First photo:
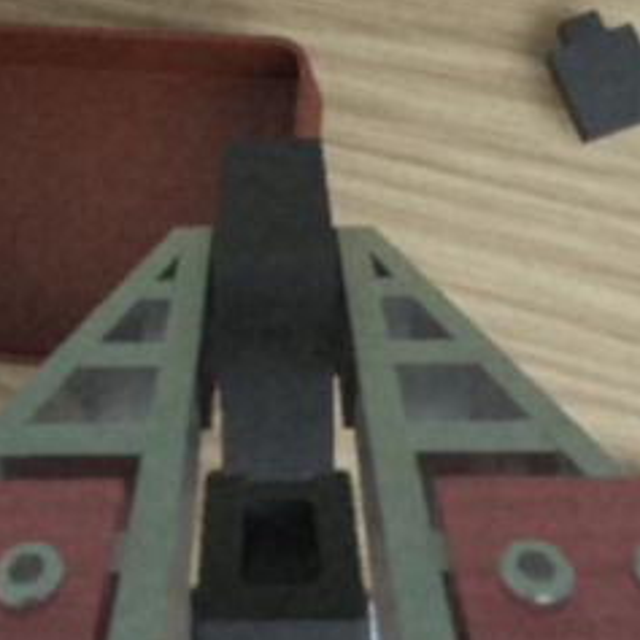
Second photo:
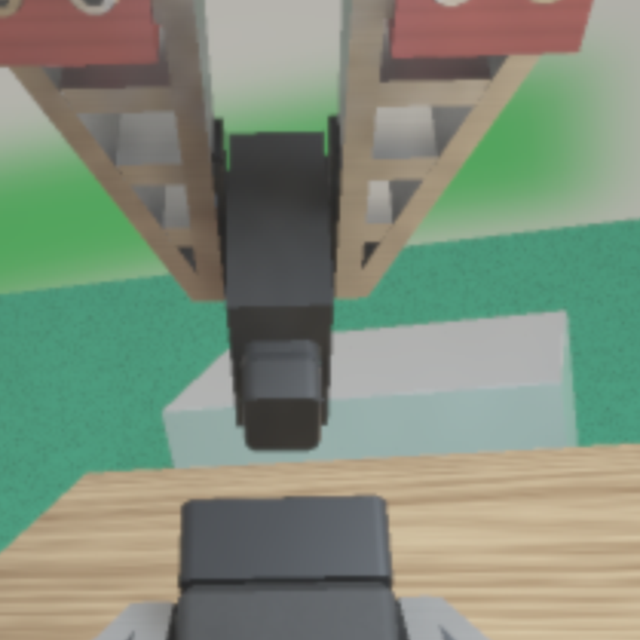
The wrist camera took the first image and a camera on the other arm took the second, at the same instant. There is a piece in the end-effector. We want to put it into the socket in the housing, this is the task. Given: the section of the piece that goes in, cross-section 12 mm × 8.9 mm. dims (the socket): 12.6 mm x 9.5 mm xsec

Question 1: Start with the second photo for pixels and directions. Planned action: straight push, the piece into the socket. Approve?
Yes. It's lined up and straight, so guide it straight in.

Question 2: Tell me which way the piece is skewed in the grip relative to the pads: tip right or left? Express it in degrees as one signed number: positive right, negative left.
0
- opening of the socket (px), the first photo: (279, 537)
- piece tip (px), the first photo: (277, 443)
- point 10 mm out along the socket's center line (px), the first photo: (278, 475)
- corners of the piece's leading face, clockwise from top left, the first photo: (243, 408), (311, 408), (315, 480), (240, 481)
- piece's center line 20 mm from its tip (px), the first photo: (275, 300)
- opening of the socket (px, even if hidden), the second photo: (284, 546)
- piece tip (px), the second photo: (282, 426)
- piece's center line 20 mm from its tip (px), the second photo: (279, 287)
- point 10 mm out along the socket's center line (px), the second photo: (283, 463)
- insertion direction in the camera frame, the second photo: [0.02, 0.84, -0.54]
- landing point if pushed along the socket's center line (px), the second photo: (284, 547)
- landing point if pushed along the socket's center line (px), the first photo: (279, 537)
